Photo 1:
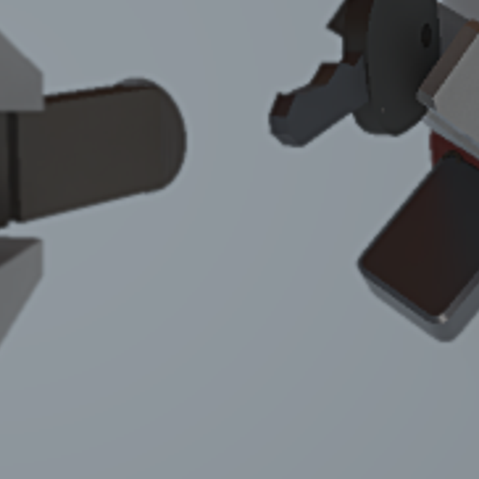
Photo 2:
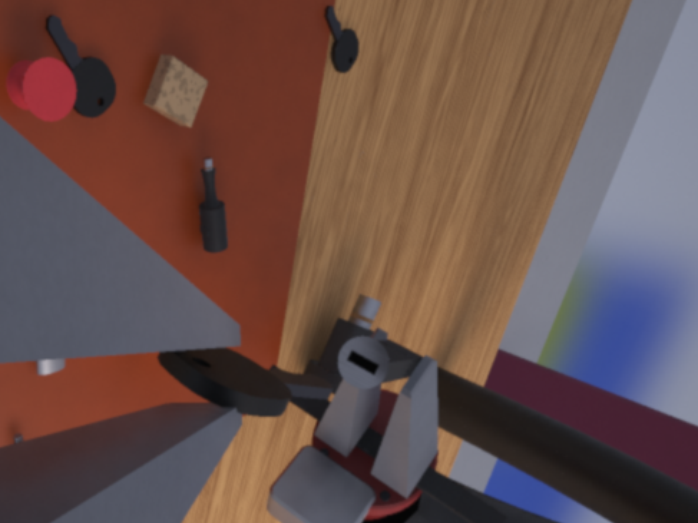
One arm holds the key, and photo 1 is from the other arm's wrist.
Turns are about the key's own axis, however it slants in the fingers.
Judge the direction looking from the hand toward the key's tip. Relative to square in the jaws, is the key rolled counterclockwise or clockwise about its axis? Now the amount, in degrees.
clockwise, 27.4 deg
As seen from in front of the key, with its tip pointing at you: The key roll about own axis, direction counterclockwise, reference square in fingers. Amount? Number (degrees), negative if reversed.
27.4
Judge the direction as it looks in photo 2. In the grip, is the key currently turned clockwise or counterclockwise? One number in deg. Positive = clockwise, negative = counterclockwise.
27.4
